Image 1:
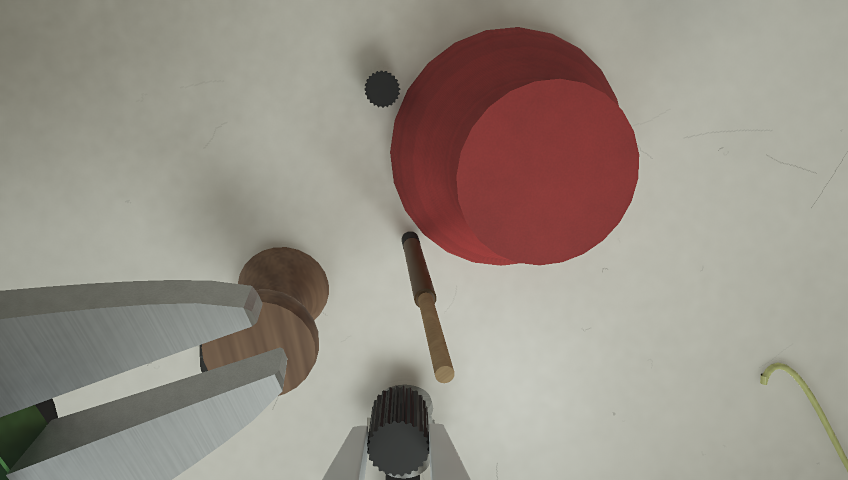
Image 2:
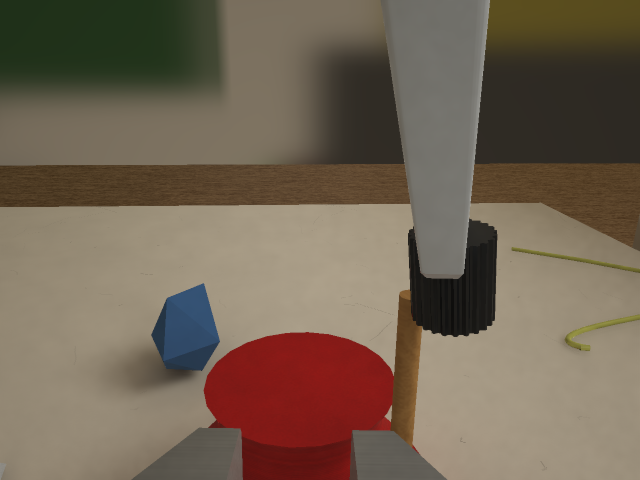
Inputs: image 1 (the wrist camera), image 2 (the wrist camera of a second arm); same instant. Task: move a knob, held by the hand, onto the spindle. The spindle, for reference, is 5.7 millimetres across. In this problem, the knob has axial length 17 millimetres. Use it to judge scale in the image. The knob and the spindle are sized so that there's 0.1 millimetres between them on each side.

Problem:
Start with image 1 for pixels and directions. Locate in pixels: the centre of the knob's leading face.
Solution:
(399, 410)
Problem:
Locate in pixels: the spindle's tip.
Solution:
(444, 374)
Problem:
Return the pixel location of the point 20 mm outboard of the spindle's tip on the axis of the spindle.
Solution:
(456, 420)
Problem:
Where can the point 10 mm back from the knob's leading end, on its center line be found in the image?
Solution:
(398, 431)
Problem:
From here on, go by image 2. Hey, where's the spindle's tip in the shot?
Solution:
(411, 294)
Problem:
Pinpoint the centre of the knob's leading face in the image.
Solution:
(452, 314)
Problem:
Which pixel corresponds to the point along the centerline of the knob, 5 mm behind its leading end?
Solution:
(452, 291)
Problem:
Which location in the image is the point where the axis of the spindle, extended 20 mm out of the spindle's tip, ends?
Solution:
(418, 209)
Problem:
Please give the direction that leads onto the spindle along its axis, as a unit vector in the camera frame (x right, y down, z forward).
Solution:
[-0.01, 0.95, 0.32]
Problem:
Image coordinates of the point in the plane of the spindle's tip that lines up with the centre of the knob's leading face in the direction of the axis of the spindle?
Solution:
(450, 327)
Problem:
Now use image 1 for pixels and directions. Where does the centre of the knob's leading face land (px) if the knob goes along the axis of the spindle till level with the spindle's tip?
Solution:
(399, 404)
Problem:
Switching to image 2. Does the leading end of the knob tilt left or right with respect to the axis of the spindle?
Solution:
Right
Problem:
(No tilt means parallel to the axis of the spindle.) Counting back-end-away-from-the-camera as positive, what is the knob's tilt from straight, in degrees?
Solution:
-5 degrees
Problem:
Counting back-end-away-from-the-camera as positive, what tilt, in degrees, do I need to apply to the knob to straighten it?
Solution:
5 degrees
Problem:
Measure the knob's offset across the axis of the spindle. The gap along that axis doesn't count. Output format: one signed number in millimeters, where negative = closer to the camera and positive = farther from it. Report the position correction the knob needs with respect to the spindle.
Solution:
13.5
